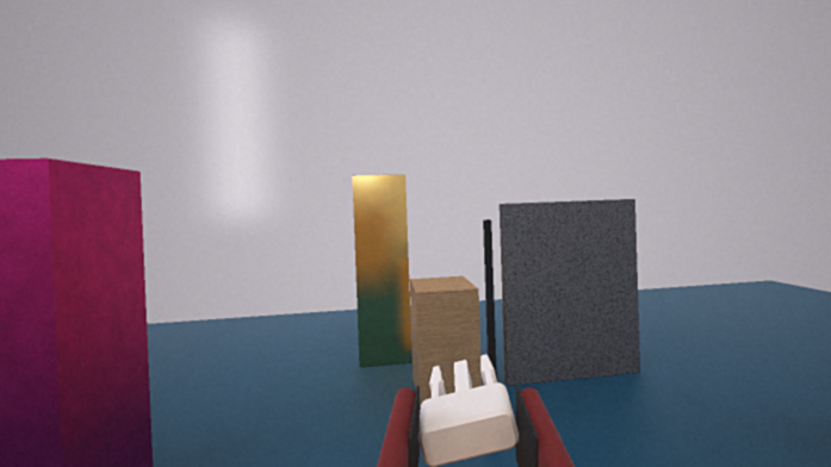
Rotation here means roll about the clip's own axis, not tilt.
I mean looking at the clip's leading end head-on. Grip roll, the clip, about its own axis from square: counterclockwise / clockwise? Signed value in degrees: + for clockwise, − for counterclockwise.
13.7
